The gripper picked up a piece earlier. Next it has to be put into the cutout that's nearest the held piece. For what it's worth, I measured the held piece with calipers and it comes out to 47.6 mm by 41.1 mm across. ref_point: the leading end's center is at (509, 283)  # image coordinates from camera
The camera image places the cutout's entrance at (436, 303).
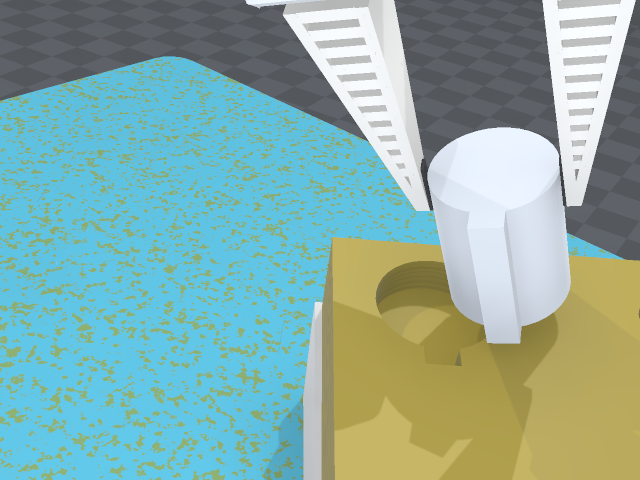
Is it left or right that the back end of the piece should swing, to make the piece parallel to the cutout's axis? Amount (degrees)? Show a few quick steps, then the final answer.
Leading end at (509, 283)
50 mm back along its center line: (493, 171)
If it were straight, that would be at (546, 169)
The difference has a component of 49.9 px left
At about 3.26 px/mm, that's 49.9 / 3.26 = 15.3 mm
Its back end leans asin(15.3 / 50) = 18° that way, so its leading end points right
Answer: 18 degrees right
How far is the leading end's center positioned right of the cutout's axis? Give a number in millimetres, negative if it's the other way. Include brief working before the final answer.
Leading end at (509, 283), cutout at (436, 303)
Gap along the axis ≈ 7.8 mm
Pushed straight in, it lands at (504, 299)
Its miss has a component of 63.9 px right
Scale that way ≈ 2.92 px/mm
Offset = 63.9 / 2.92 = 21.9 mm
Answer: 21.9
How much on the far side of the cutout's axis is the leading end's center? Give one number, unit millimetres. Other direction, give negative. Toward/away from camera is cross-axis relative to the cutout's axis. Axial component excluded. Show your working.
Leading end at (509, 283), cutout at (436, 303)
Gap along the axis ≈ 7.8 mm
Pushed straight in, it lands at (504, 299)
Its miss has a component of 23.0 px farther from the camera
Scale that way ≈ 1.99 px/mm
Offset = 23.0 / 1.99 = 11.6 mm
Answer: 11.6
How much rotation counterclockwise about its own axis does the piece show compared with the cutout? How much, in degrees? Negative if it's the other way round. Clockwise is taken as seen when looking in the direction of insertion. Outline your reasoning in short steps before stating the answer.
Across its leading end, its midline runs from (450, 283) to (570, 282)
Matched to the cutout, that would run from (450, 292) to (569, 273)
So it's rolled about 12° clockwise
Answer: -12
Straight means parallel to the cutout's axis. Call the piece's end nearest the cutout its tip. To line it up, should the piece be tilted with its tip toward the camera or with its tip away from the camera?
Tilt it 6° with its tip toward the camera.
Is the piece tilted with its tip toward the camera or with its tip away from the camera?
It's tilted 6° with its tip away from the camera.
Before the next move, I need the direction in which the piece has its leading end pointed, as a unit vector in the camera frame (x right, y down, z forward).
[0.22, 0.71, 0.66]
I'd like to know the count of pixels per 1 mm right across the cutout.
2.9
